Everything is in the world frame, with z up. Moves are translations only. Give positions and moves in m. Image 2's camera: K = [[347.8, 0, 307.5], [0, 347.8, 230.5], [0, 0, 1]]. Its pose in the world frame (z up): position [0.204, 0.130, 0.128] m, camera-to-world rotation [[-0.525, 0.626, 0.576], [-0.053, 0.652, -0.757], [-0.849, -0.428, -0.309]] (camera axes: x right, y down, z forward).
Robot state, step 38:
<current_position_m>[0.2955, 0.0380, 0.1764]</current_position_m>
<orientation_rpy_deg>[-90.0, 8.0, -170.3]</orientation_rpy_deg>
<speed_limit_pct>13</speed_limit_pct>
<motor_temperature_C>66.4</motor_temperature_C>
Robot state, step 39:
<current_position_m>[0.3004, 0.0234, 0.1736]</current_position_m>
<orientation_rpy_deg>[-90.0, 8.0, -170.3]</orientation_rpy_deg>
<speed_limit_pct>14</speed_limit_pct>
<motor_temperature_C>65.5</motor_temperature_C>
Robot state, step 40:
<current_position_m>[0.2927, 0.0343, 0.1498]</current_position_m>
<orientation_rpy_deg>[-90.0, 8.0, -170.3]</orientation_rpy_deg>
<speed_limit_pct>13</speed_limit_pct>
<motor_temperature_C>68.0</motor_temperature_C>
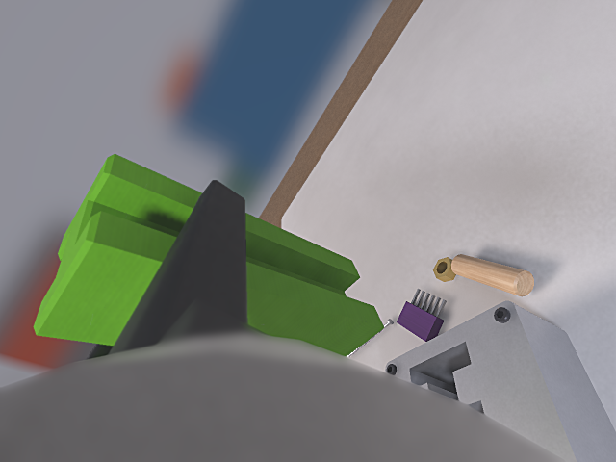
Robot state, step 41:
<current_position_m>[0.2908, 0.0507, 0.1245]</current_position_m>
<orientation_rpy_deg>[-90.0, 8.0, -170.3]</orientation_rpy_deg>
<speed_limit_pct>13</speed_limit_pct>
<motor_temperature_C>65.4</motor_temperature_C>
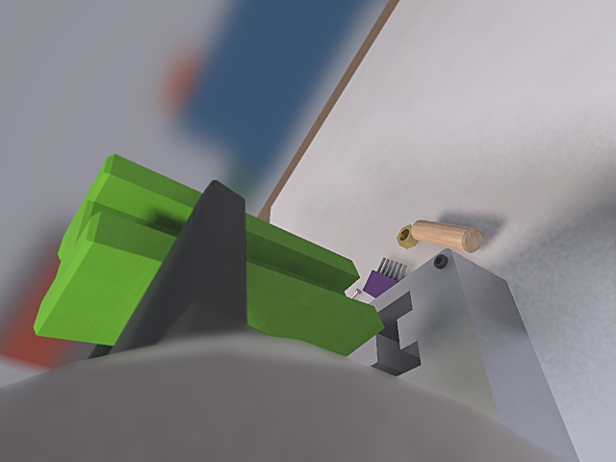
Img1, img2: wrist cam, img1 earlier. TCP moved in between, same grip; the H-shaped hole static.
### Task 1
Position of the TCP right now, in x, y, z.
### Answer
[0.2908, 0.0507, 0.1245]
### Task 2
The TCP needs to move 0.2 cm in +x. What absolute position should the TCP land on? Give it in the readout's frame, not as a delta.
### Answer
[0.2928, 0.0507, 0.1245]
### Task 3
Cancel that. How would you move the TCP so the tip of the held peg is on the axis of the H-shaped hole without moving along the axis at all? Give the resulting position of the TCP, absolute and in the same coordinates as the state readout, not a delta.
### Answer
[0.2909, 0.0530, 0.1245]
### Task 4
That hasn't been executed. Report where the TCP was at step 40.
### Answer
[0.2927, 0.0343, 0.1498]
